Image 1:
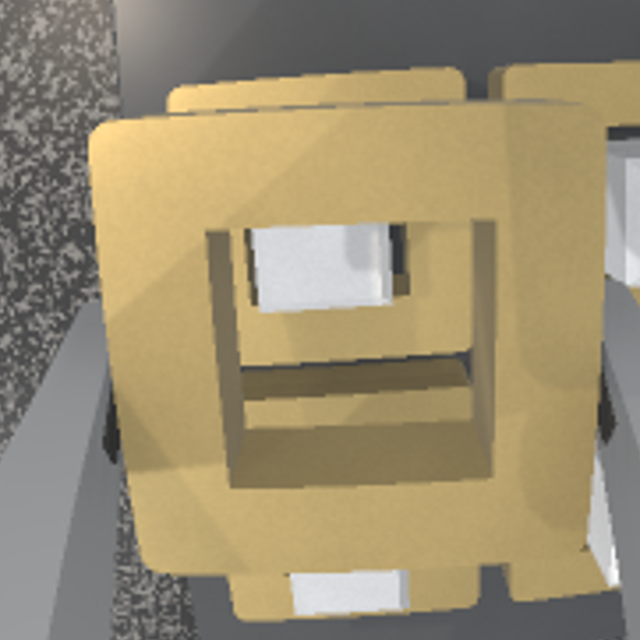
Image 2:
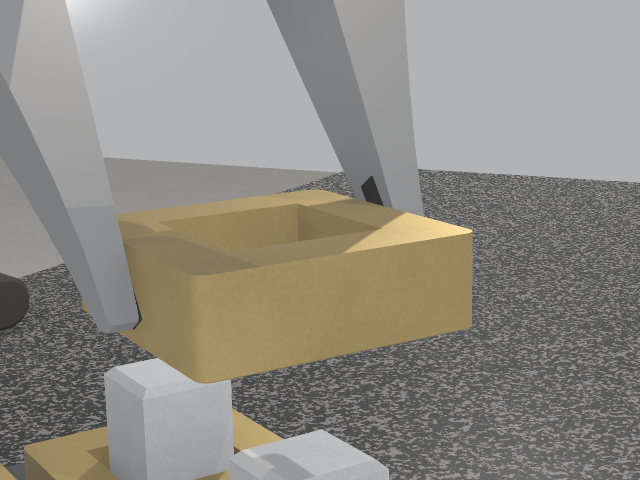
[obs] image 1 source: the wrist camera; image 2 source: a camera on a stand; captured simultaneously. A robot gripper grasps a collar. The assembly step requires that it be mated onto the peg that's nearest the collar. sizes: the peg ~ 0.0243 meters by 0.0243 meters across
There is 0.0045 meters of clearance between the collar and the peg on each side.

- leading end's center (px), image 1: (354, 317)
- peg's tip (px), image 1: (321, 245)
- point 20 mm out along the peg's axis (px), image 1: (317, 271)
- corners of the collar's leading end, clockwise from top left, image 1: (128, 115), (564, 98), (553, 490), (170, 505)
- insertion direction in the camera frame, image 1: [-0.02, -0.22, 0.98]
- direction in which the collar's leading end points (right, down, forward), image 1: [-0.02, -0.22, 0.98]
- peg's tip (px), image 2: (307, 454)
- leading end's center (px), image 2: (269, 317)
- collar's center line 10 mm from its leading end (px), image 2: (268, 269)
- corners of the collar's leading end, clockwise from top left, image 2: (78, 307), (319, 267), (478, 327), (200, 386)
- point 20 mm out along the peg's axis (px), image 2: (305, 363)
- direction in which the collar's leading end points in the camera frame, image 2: [0.02, 0.98, 0.22]
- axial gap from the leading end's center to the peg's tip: 30 mm
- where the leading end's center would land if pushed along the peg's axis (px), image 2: (274, 453)
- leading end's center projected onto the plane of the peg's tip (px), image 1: (352, 269)

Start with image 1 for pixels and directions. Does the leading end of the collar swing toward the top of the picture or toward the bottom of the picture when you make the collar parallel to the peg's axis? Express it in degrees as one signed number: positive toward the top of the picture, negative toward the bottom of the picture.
0.0

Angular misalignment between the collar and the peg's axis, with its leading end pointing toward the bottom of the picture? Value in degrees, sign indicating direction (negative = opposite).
0.0

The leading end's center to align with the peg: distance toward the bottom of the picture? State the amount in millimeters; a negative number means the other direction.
-4

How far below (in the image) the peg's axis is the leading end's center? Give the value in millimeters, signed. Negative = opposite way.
4

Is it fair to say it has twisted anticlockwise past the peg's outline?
No

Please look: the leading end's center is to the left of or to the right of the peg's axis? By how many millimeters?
6 mm right

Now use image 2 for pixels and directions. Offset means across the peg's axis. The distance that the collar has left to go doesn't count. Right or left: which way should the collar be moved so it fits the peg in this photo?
right

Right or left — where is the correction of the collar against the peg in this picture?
Right
